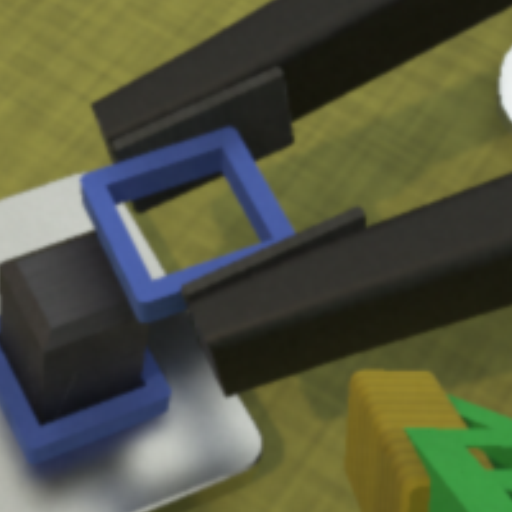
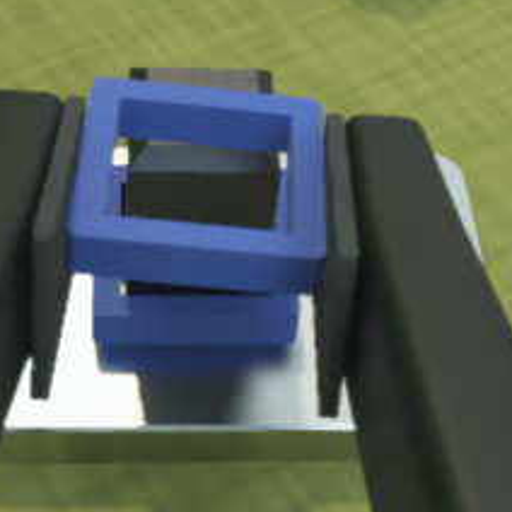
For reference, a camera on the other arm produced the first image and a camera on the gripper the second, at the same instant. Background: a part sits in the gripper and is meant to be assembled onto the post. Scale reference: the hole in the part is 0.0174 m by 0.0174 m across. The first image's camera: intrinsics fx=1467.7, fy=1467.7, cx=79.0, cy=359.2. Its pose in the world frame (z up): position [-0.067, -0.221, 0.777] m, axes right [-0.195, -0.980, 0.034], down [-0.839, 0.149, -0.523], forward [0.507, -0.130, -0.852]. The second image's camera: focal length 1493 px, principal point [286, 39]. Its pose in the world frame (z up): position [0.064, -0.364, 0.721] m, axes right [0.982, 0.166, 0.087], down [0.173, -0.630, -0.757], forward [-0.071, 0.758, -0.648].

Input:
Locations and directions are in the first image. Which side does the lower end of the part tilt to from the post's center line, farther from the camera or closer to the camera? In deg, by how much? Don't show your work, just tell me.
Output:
0 degrees
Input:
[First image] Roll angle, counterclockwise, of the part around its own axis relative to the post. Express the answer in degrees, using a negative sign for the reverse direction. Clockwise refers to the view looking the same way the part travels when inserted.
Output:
-4
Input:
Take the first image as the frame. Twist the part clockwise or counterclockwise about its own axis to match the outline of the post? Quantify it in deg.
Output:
4 degrees counterclockwise
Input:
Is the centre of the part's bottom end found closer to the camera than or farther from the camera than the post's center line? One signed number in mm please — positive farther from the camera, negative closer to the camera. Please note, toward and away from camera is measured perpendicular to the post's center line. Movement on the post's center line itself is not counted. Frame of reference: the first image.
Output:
8
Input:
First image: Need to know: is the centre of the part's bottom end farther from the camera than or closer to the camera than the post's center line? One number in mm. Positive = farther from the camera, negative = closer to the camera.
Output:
8
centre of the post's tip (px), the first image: [73, 279]
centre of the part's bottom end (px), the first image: [188, 234]
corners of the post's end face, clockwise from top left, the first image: [16, 261], [94, 233], [132, 298], [51, 328]
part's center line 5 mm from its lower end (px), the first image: [188, 212]
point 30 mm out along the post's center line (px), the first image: [81, 138]
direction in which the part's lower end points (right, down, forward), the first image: [0.06, 0.53, 0.84]
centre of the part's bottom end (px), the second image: [198, 202]
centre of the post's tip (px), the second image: [203, 105]
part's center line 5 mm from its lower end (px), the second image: [203, 163]
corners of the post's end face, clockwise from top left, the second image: [147, 67], [256, 69], [262, 145], [147, 144]
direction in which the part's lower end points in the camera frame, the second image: [-0.13, 0.81, 0.58]
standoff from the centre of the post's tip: 3 mm
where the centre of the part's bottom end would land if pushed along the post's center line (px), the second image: [196, 222]
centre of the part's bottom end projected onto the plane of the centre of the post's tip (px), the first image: [186, 246]
